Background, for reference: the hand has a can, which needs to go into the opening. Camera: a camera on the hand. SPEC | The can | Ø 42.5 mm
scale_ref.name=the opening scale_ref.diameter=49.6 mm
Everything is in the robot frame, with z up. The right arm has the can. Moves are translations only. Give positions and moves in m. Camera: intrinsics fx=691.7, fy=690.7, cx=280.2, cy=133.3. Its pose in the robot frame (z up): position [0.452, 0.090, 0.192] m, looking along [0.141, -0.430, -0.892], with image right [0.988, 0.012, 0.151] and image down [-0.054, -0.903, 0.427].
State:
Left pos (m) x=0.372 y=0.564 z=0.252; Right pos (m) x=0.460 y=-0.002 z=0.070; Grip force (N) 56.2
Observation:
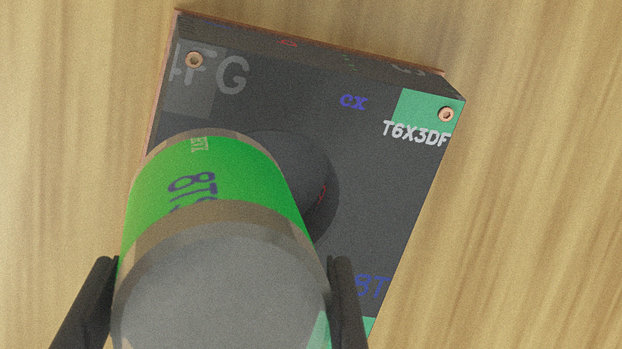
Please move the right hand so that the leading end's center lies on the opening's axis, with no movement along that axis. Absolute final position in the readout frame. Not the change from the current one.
x=0.478 y=-0.019 z=0.070

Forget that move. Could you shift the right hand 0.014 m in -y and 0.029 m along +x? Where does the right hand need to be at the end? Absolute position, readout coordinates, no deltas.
x=0.489 y=-0.016 z=0.070
